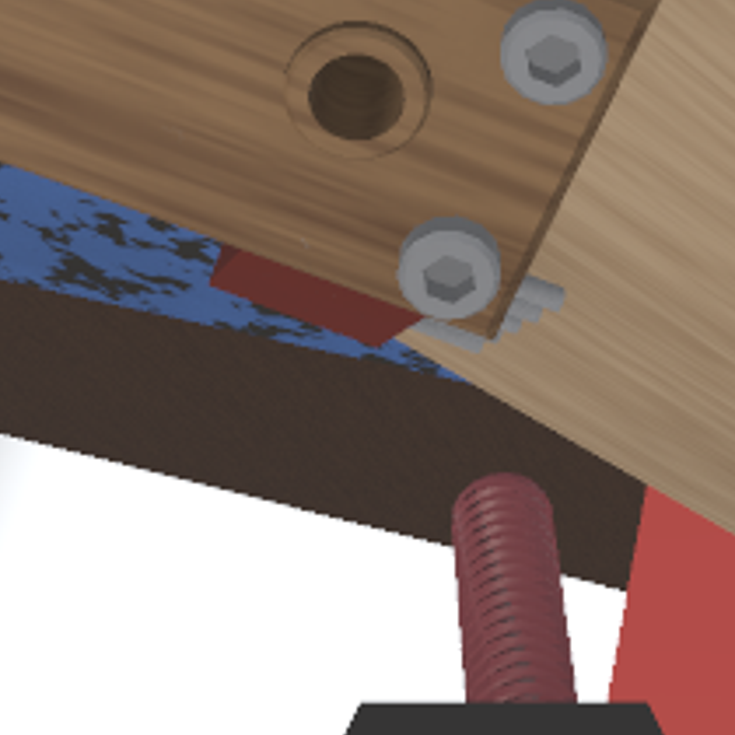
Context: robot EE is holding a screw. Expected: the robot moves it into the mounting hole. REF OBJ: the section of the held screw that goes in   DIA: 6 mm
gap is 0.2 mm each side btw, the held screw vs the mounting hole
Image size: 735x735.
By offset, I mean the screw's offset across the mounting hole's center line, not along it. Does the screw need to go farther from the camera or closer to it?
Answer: Closer to the camera, by 17.2 mm.
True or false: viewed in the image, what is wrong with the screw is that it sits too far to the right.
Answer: True
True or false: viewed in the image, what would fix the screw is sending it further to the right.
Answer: False
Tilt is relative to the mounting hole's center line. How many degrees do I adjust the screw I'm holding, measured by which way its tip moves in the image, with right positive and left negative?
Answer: 4.9°
